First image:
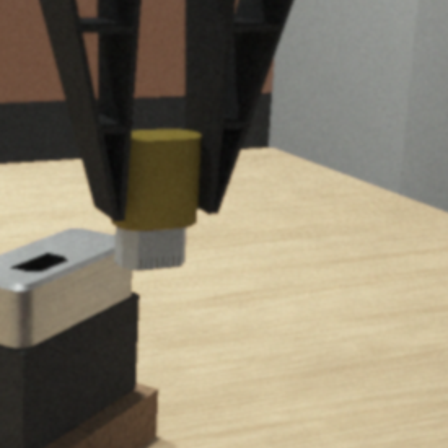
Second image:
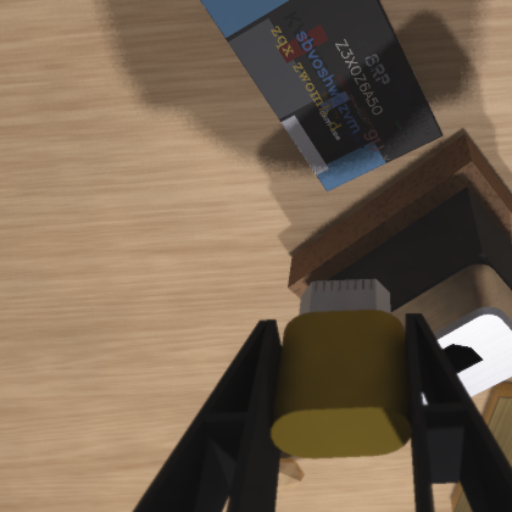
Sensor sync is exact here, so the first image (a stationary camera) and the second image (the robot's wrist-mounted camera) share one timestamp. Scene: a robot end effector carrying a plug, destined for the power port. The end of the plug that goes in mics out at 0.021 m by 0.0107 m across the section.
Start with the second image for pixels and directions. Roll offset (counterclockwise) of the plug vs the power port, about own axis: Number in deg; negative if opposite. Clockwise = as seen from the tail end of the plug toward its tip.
-36.5
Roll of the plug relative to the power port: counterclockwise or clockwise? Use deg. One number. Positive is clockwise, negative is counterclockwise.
36.5
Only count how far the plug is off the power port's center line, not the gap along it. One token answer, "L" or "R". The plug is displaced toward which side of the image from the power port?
L
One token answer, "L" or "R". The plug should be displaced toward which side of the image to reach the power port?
R
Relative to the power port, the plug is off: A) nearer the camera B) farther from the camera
A
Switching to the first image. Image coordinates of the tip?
[152, 264]
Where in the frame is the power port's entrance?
[42, 263]
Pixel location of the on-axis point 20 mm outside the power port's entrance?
[42, 204]
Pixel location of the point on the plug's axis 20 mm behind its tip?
[155, 201]
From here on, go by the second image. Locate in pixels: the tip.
[345, 297]
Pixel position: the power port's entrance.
[441, 366]
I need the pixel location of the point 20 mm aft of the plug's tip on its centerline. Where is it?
[343, 357]
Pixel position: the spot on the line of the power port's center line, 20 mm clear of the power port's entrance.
[448, 421]
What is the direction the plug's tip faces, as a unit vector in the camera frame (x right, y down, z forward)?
[-0.03, -0.69, 0.73]
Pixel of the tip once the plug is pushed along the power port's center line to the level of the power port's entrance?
[346, 276]
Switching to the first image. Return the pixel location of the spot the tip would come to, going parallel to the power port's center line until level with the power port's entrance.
[151, 289]
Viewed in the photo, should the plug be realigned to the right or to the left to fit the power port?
Left
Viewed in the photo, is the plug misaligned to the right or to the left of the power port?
Right
